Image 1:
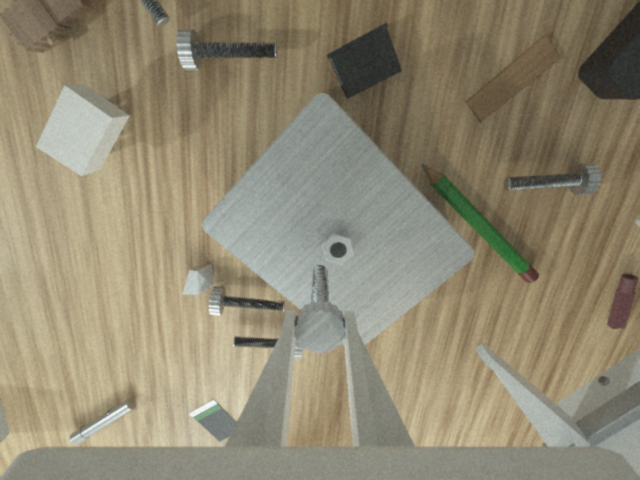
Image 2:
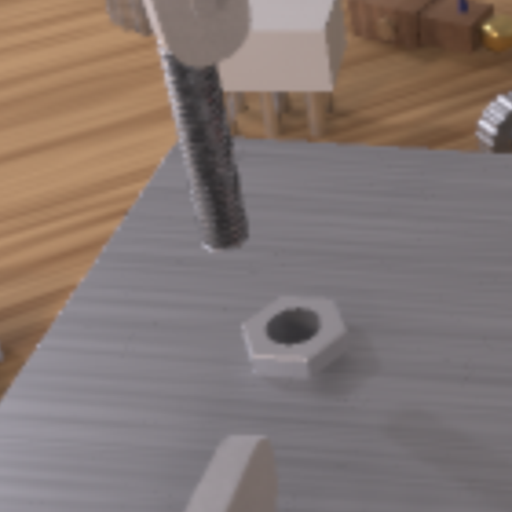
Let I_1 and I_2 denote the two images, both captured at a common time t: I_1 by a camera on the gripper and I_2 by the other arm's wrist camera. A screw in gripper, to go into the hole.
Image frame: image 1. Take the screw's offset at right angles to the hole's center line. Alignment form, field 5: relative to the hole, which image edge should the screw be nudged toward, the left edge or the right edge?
Right edge
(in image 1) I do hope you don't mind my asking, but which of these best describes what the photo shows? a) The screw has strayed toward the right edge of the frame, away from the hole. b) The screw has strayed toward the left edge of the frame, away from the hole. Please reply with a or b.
b
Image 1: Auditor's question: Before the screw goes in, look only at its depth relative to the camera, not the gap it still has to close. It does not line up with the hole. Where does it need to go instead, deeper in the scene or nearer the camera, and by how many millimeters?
Nearer the camera, 4.4 mm
